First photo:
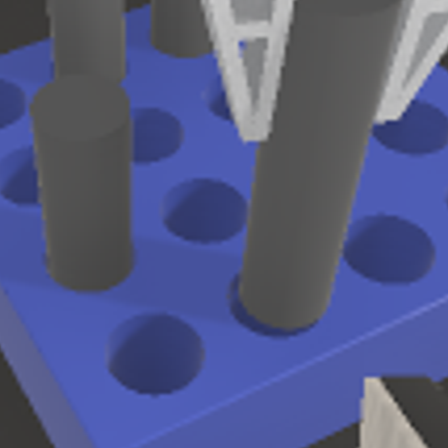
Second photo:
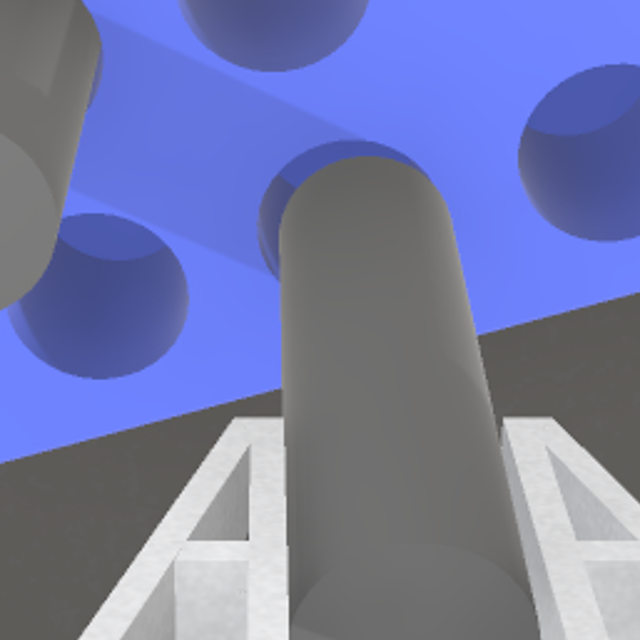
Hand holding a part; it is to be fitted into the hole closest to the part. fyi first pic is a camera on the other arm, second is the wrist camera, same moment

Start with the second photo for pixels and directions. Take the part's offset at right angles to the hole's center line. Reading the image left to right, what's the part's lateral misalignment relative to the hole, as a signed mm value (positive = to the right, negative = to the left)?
+1.5 mm
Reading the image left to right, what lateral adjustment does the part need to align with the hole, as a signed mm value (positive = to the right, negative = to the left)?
-1.5 mm
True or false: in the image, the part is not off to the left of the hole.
True
